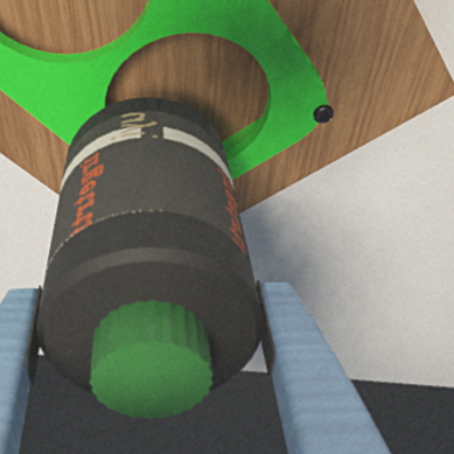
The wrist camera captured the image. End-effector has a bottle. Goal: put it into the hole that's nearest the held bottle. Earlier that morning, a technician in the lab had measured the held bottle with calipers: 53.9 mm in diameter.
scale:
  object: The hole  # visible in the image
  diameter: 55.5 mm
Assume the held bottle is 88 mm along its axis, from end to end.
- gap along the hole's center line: 13.8 mm
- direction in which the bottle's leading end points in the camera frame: [-0.03, -0.64, 0.76]
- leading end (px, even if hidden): (146, 170)
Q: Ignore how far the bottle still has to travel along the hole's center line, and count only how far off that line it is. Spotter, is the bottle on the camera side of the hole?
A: No
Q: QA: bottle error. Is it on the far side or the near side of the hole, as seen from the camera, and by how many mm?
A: Far side, 12.7 mm
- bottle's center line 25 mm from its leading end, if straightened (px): (148, 225)
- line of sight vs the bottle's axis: 31.5°
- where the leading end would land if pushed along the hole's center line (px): (145, 143)
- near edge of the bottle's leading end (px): (139, 100)
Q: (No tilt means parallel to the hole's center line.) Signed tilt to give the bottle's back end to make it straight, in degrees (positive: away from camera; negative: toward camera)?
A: +10.8°
